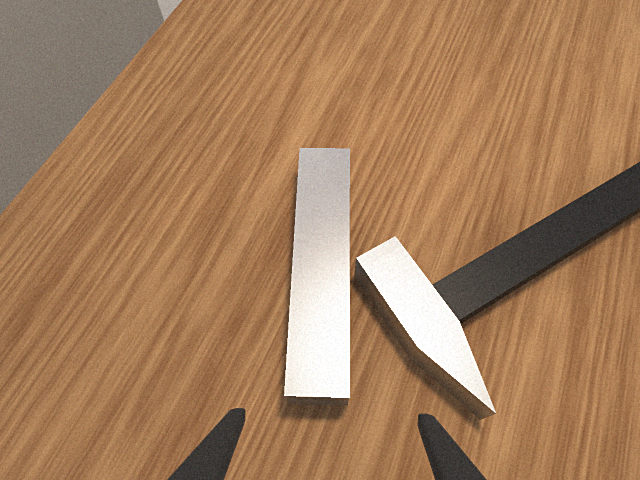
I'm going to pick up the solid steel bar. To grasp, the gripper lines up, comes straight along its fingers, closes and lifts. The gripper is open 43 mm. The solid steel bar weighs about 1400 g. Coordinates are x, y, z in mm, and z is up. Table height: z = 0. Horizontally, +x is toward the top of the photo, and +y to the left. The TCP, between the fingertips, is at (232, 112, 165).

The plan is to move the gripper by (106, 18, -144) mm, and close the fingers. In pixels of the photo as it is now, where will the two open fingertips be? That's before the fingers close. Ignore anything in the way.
(266, 264) and (334, 265)

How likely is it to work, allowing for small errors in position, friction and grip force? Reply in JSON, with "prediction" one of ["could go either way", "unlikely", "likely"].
{"prediction": "unlikely"}

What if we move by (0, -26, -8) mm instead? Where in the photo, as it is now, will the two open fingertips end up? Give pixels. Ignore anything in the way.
(349, 418) and (513, 423)

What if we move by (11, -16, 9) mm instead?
(307, 363) and (485, 368)

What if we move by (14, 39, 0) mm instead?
(102, 361) and (263, 365)

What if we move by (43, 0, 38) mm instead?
(231, 187) and (428, 190)

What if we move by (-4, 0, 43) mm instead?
(201, 408) and (464, 416)

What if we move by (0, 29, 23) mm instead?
(90, 402) and (296, 408)

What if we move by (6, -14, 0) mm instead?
(303, 391) and (472, 396)
